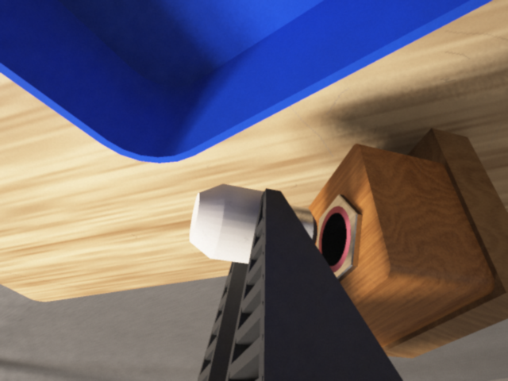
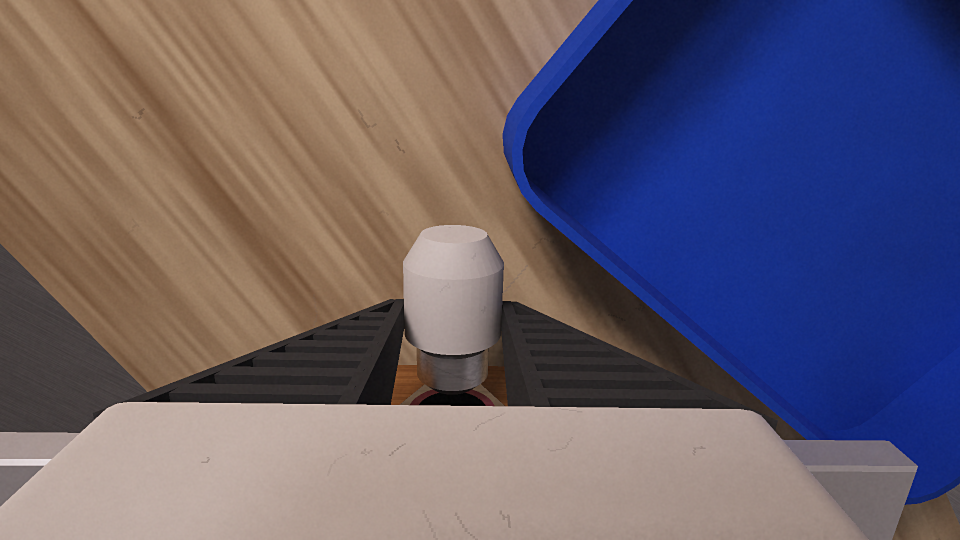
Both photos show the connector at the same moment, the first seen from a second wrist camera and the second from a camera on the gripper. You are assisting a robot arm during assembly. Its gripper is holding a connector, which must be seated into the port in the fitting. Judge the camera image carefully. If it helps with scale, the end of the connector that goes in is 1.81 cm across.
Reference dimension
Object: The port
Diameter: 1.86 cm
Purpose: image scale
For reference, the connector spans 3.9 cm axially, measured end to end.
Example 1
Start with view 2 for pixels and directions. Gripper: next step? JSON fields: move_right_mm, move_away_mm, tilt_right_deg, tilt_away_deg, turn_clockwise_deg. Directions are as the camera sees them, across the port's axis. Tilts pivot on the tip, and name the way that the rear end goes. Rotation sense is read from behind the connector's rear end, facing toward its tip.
{"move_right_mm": 0.0, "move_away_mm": 0.1, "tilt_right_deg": 0, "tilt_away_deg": 0, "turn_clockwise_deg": 0}
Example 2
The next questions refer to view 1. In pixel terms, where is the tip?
(309, 235)
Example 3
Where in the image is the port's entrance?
(333, 239)
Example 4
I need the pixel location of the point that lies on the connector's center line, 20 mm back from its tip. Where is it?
(253, 226)
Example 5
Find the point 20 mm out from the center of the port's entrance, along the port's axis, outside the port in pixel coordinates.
(279, 230)
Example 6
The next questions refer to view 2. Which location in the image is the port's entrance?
(452, 410)
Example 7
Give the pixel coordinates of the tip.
(452, 380)
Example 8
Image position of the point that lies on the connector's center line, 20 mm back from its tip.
(453, 309)
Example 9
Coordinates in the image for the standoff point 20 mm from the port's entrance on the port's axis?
(453, 342)
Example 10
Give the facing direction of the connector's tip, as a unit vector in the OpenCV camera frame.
[-0.03, 0.95, 0.33]
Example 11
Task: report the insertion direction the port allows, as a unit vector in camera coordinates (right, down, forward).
[-0.03, 0.95, 0.32]
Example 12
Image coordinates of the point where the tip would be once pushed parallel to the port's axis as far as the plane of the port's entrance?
(452, 410)
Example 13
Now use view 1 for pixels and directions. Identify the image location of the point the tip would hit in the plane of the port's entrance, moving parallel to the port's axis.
(333, 239)
